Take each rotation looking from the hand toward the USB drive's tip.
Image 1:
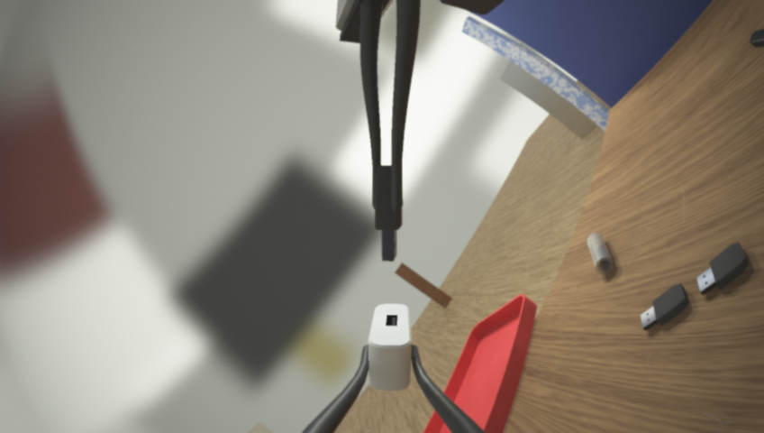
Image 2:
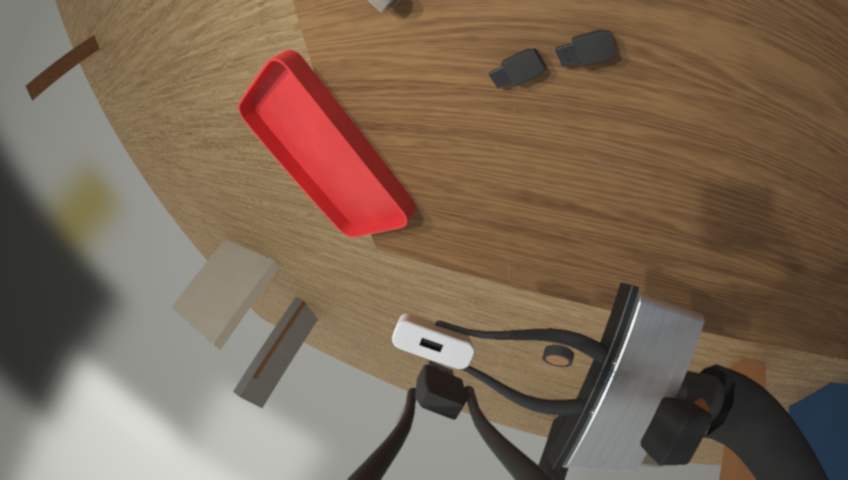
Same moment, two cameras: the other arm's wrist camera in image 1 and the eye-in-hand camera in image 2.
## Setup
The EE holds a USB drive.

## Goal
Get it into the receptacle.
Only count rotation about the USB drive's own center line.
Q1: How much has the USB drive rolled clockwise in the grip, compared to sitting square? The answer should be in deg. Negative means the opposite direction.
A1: 27.7

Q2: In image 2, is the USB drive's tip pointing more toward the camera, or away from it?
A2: away

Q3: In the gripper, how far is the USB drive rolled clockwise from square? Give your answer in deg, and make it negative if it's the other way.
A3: 27.7
